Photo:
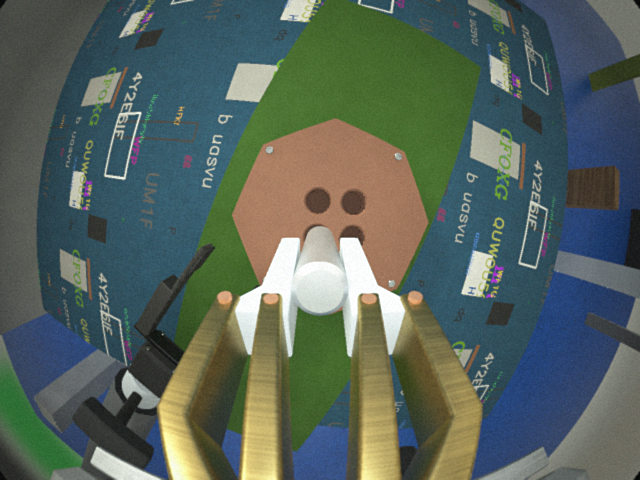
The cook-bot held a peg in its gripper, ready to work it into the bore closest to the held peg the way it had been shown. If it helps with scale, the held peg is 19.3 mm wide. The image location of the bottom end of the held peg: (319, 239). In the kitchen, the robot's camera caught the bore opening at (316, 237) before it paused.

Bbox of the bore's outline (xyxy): [304, 225, 329, 249]
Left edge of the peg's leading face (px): (309, 239)
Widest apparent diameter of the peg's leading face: 22 px
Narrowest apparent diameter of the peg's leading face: 21 px
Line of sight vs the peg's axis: 10 deg
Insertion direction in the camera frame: [-0.01, -0.12, 0.99]
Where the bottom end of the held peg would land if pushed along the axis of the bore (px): (319, 235)
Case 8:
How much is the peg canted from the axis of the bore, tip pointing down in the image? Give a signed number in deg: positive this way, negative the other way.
-3
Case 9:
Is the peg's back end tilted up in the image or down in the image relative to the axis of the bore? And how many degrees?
Down, 3 deg
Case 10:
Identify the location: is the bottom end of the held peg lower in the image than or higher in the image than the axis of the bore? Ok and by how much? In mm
Higher, 1.6 mm
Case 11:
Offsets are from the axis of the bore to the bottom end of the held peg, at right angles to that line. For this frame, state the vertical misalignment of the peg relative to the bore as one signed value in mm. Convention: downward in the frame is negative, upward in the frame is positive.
+1.6 mm
